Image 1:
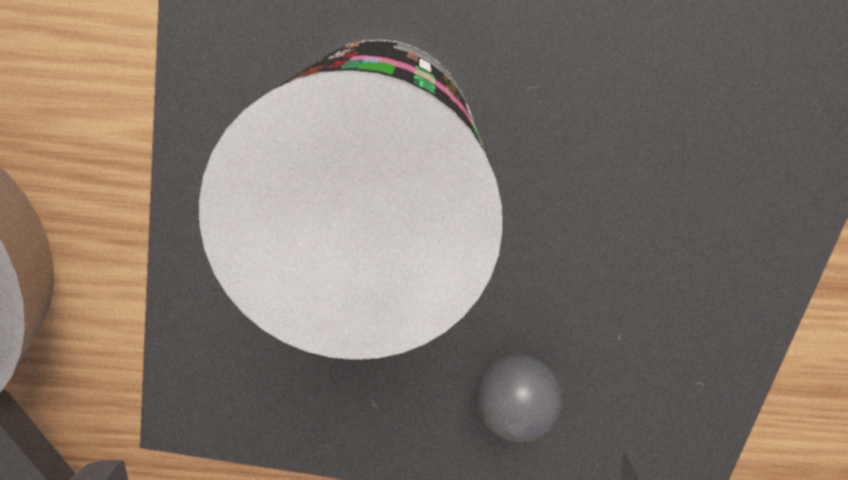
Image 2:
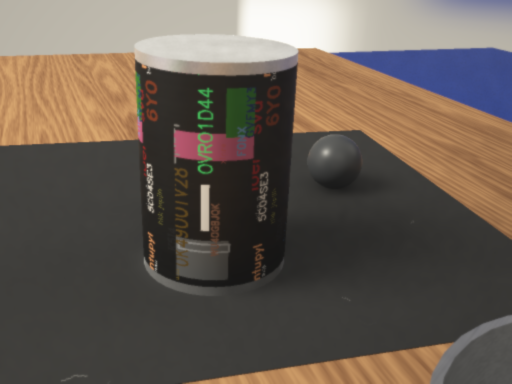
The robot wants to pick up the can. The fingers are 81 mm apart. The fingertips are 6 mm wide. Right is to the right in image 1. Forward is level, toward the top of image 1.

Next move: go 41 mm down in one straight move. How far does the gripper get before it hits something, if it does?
All the way
